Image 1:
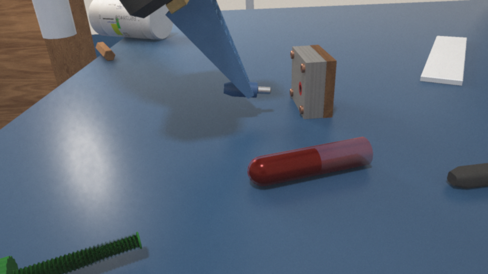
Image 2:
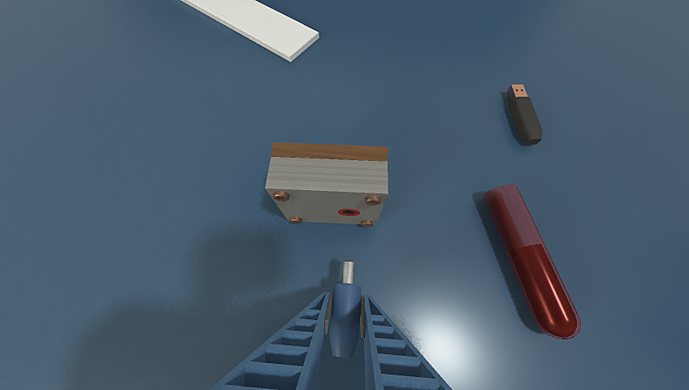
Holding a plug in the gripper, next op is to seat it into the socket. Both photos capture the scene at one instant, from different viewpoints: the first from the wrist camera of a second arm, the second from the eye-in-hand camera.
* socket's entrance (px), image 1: x=300, y=88
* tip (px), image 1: x=270, y=90
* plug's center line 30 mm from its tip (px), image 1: x=232, y=88
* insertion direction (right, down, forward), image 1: [1.00, -0.07, 0.06]
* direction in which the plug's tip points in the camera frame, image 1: [1.00, 0.04, 0.09]
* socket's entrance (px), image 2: x=349, y=212
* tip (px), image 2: x=349, y=261
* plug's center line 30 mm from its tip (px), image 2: x=344, y=336
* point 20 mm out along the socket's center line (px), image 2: x=347, y=253
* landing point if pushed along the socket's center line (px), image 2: x=351, y=212
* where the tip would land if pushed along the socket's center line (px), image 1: x=300, y=88
